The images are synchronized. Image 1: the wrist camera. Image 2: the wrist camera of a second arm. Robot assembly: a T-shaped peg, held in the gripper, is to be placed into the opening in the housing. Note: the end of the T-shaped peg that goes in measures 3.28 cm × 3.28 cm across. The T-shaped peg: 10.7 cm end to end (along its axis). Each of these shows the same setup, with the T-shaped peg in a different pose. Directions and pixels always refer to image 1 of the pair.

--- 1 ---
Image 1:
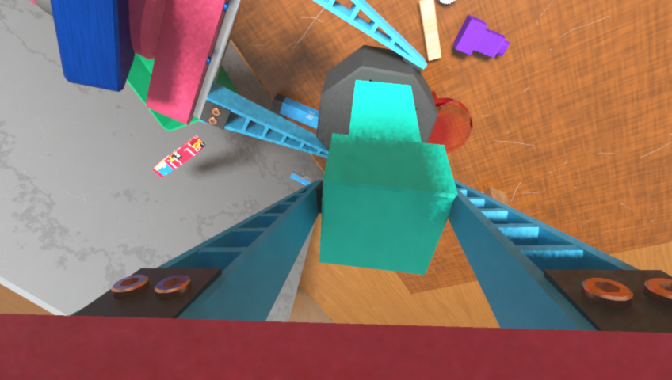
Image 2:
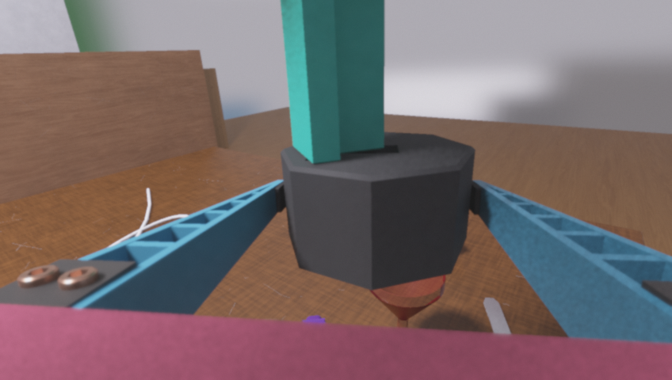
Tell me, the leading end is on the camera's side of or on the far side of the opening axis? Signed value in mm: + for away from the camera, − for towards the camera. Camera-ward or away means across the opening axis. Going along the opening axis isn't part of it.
-6.1
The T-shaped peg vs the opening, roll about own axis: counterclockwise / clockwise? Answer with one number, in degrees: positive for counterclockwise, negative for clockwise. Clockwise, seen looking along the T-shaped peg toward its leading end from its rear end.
26.6
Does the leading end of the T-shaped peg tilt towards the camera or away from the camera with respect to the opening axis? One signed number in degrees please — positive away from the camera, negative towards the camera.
0.0
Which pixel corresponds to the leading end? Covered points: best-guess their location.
(379, 107)
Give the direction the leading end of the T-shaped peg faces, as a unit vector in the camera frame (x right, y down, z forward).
[0.10, -0.64, 0.76]

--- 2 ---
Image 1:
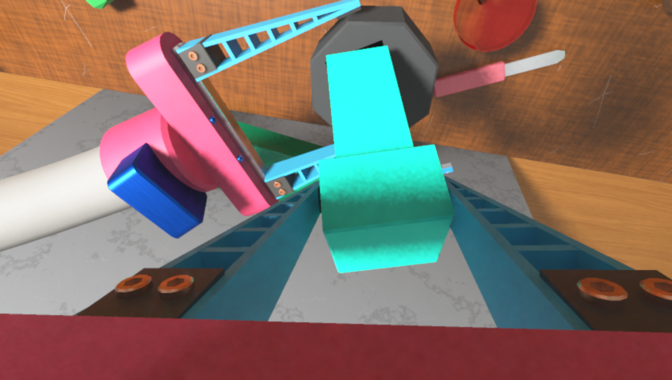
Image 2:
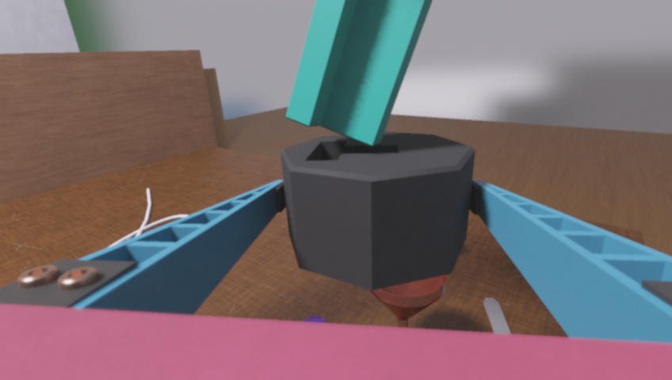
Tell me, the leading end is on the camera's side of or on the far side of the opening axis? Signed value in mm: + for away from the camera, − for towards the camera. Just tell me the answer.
-5.6
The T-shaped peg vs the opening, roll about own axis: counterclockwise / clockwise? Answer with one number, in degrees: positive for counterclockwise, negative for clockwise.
-15.5
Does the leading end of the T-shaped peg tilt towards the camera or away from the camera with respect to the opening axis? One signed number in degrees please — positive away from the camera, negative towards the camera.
-17.2
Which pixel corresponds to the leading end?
(358, 74)
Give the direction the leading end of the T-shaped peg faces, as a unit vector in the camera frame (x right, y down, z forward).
[-0.07, -0.84, 0.53]
